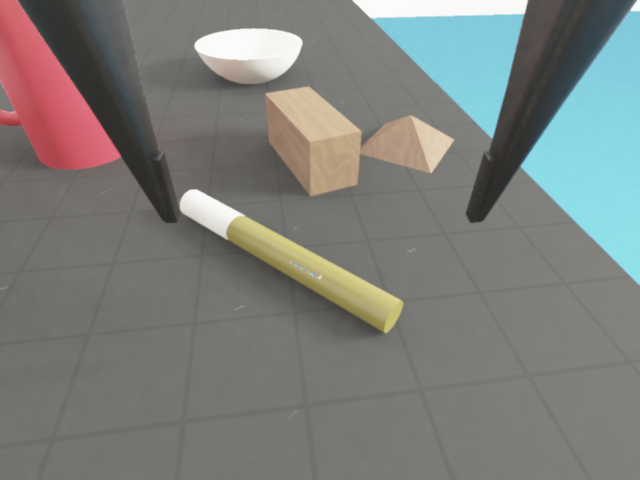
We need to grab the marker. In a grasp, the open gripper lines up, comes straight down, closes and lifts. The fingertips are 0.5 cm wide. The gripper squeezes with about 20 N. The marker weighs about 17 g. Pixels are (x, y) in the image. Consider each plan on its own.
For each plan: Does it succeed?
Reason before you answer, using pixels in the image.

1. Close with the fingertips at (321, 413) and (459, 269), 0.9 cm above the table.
Way in: clear.
Between the pads: nothing. They close 0.3 cm to the side of it.
Answer: No

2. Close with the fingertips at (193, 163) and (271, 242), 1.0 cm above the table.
Way in: a finger hits the marker at (269, 235).
Answer: No
